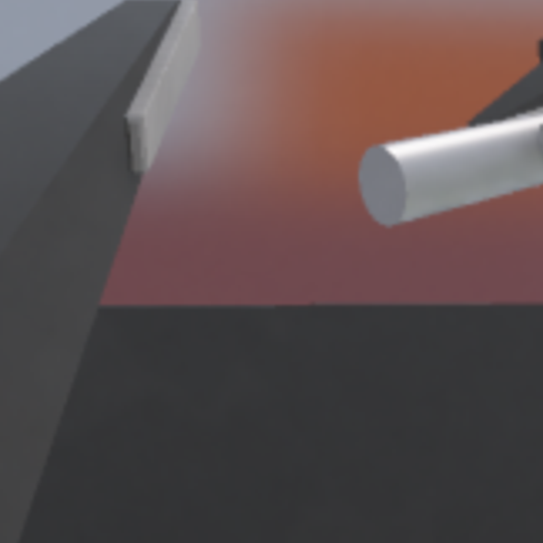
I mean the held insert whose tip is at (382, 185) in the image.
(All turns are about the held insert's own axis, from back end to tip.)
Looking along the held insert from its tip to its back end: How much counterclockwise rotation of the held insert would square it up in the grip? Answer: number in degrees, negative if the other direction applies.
-9.3

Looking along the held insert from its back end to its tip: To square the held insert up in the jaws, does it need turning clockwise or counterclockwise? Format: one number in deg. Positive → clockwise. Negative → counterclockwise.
-9.3
